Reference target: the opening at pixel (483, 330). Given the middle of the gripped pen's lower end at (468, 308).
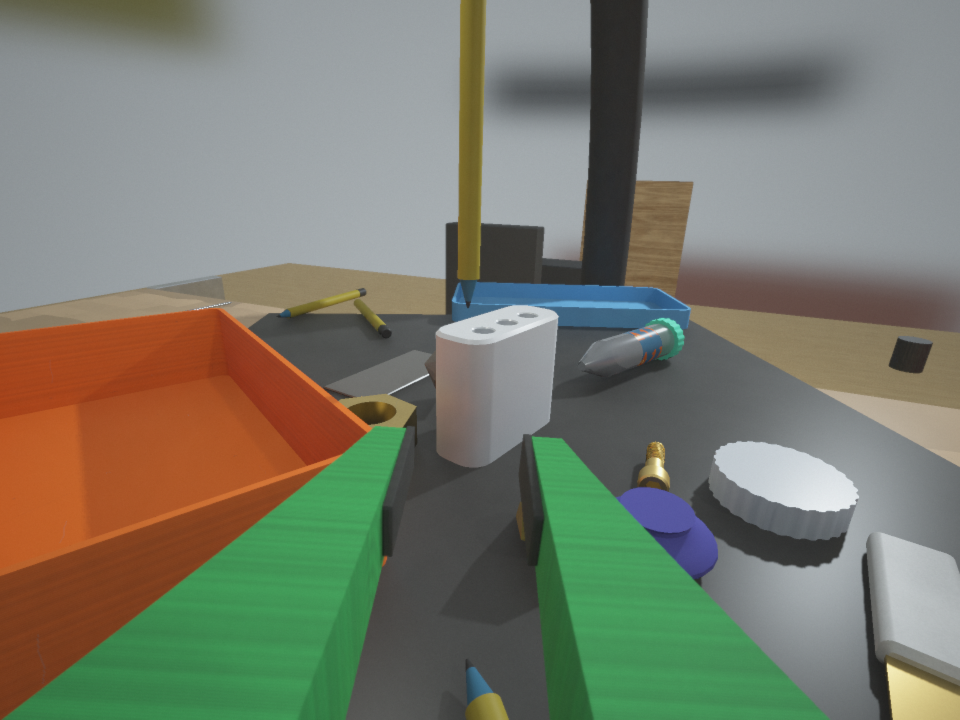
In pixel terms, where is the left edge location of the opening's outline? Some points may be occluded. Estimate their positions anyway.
(471, 329)

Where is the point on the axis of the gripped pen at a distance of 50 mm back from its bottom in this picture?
(470, 182)

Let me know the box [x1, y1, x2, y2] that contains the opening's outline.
[471, 327, 494, 333]

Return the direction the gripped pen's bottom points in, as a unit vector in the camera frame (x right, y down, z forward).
[-0.03, 0.94, 0.34]

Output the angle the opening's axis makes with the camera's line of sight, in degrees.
73.7°

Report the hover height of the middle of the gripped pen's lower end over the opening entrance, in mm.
11.2 mm

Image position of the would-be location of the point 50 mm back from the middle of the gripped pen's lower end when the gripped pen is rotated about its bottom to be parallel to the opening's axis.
(470, 182)

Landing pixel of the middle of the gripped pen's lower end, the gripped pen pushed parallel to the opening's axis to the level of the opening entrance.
(467, 333)

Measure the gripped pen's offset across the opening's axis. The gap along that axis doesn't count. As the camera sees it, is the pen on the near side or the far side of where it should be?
the near side

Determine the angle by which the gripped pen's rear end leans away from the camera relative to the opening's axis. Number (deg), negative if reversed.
0.0
